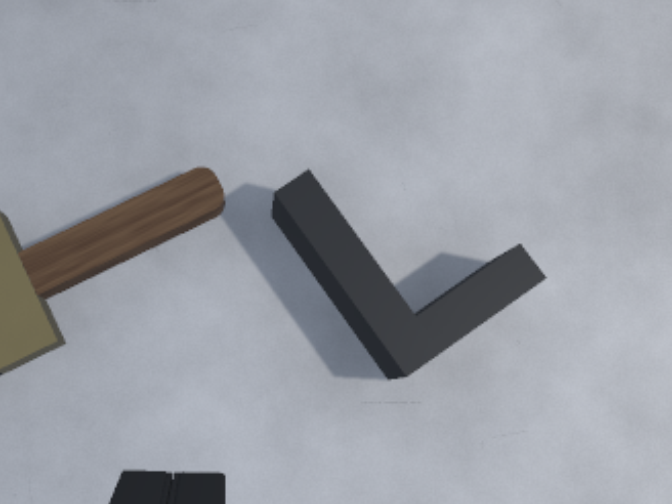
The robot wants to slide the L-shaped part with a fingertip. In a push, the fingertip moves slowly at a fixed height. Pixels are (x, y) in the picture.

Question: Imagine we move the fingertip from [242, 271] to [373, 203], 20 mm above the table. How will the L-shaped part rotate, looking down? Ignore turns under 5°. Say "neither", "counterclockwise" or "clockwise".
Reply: clockwise
